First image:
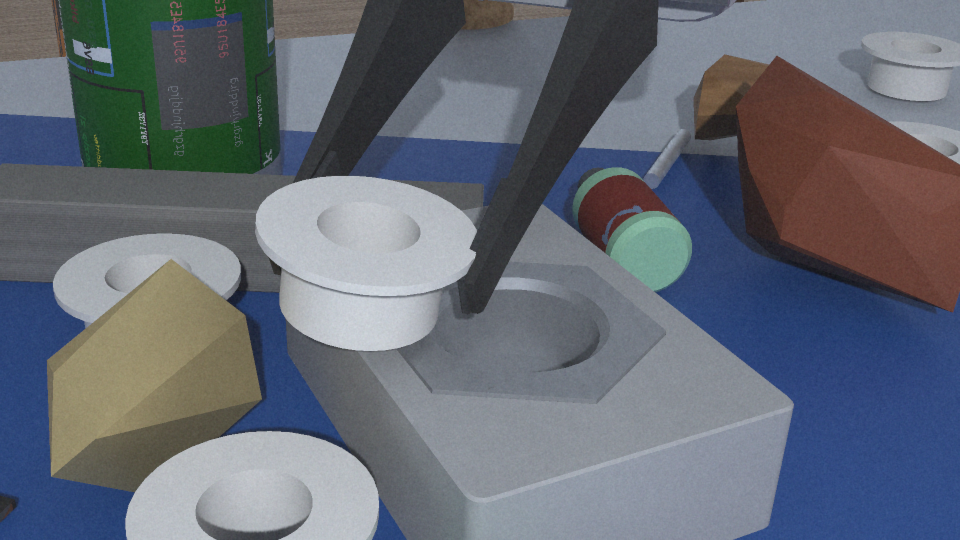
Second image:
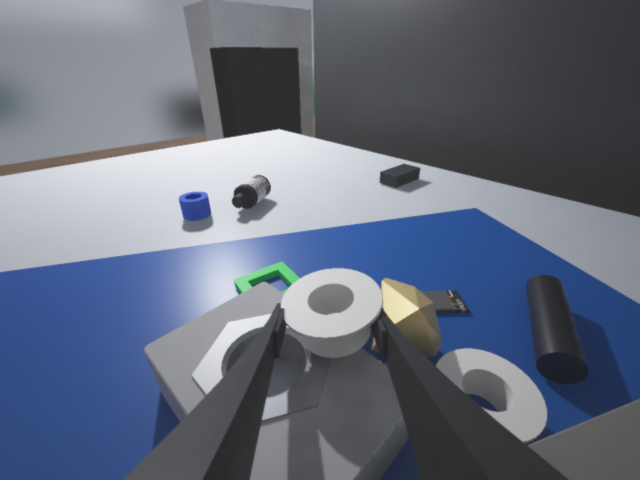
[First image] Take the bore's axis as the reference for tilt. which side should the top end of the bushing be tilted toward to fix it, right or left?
left
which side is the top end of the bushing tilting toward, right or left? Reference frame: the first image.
right
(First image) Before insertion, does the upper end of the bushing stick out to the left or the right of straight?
right
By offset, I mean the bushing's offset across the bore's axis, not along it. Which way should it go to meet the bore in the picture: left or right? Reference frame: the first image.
Right
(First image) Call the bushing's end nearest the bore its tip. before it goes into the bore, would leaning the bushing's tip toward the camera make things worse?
no
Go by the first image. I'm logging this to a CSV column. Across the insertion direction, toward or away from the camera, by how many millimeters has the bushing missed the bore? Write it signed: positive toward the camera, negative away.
1.7
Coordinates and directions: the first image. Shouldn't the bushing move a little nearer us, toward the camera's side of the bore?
No
